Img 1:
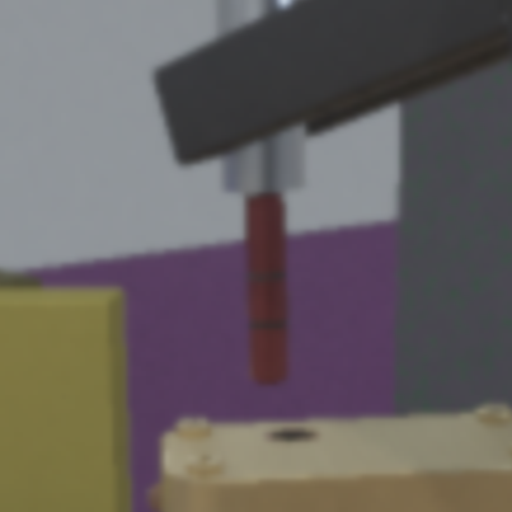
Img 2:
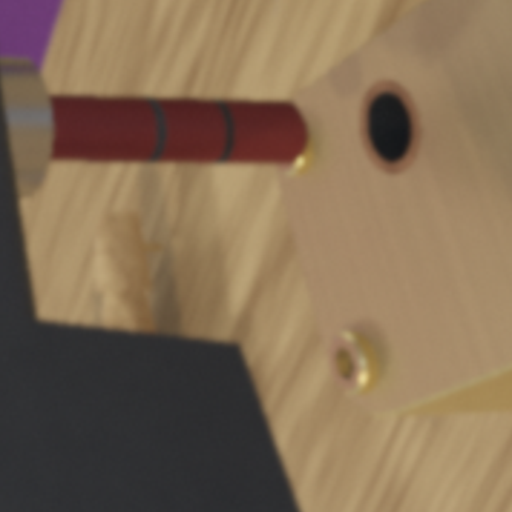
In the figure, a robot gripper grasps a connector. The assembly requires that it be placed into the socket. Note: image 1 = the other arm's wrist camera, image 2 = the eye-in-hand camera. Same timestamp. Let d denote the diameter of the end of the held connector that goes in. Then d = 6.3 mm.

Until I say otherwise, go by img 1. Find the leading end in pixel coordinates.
[270, 381]

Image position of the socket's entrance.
[291, 435]

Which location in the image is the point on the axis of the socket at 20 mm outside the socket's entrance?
[291, 310]

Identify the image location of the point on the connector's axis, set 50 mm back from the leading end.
[259, 50]

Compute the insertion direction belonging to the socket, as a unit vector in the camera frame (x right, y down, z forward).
[0.04, 0.93, 0.36]

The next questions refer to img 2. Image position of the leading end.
[295, 132]

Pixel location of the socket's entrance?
[389, 126]

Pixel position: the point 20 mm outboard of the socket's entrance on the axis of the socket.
[217, 121]

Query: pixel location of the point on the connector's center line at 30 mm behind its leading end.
[23, 127]

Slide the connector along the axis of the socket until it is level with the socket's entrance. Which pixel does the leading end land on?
[368, 134]

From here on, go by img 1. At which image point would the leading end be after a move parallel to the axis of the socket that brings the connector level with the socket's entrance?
[270, 435]

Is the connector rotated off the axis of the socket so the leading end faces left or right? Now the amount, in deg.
Right, 1°

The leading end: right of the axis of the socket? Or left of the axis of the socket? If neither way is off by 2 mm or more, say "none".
Left

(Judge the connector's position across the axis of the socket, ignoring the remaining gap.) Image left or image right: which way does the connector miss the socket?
Image left

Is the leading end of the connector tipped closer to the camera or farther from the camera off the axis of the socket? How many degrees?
0°

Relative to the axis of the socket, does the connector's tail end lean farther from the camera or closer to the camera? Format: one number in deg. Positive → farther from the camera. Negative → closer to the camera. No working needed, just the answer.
0

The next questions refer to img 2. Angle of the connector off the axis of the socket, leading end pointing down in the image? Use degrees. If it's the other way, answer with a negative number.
0
